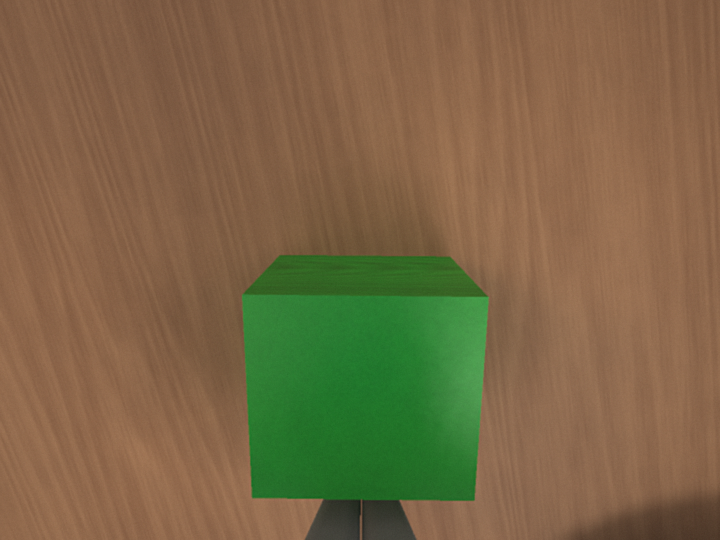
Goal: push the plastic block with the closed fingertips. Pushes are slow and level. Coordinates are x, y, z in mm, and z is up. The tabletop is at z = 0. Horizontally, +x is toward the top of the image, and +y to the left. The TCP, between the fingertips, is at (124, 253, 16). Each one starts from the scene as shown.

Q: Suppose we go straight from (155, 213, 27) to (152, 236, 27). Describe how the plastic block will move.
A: It slides, and turns clockwise by about 5° (seen from above).

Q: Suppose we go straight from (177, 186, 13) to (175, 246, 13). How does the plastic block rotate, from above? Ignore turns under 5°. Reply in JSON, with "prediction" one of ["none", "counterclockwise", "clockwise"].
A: {"prediction": "counterclockwise"}

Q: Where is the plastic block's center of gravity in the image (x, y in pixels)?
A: (364, 361)

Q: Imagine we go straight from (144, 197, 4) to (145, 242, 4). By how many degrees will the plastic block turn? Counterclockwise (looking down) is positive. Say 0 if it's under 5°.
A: -26

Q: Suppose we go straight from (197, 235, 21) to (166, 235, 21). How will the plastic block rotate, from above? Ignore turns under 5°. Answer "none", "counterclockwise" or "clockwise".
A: clockwise

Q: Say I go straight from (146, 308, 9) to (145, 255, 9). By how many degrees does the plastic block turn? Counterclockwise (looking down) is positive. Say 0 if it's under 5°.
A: 34
